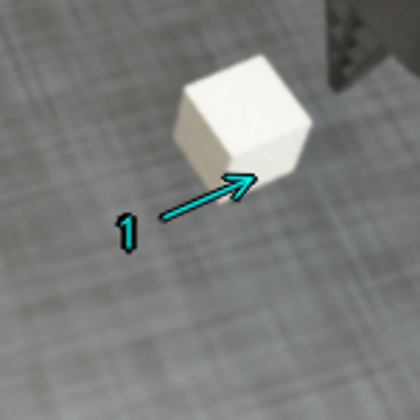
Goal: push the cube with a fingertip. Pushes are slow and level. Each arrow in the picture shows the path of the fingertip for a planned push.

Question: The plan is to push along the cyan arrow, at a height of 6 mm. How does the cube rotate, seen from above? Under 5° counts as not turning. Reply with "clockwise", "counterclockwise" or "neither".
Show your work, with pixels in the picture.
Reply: The push goes from (163, 217) to (251, 178).
In the picture, it goes mostly right.
The center of mass is at (239, 130). Projected to the push's height, it's at (235, 144).
The push's line passes below the center of mass.
Pushing right, below the center of mass, turns it counterclockwise.
Answer: counterclockwise
